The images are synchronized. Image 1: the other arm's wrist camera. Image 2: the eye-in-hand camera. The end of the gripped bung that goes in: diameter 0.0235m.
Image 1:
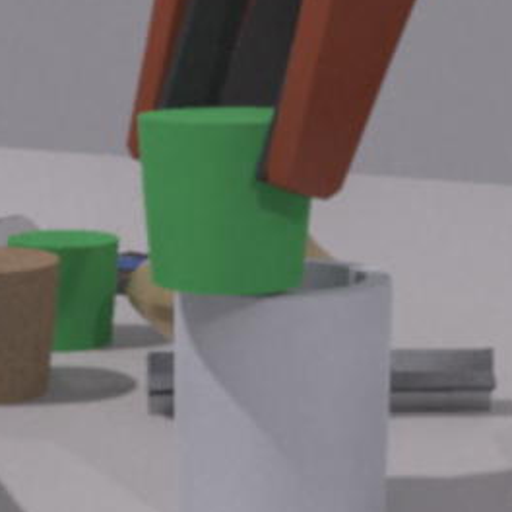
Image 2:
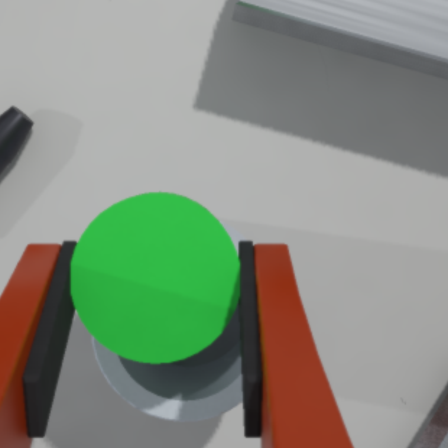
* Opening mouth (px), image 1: [283, 275]
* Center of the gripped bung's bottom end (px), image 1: [226, 280]
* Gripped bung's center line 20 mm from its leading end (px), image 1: [227, 137]
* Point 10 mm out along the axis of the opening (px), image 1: [284, 206]
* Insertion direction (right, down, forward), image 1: [0.01, 0.97, 0.23]
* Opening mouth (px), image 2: [184, 330]
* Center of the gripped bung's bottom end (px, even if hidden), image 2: [162, 255]
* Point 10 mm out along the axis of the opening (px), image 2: [182, 344]
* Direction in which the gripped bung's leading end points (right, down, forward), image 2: [-0.01, -0.07, 1.00]
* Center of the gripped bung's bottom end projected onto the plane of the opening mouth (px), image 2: [163, 255]
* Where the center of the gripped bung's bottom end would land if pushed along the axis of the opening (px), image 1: [226, 288]
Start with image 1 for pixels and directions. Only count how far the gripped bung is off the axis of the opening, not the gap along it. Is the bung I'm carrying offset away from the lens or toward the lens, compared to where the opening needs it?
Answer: It's offset toward the lens.
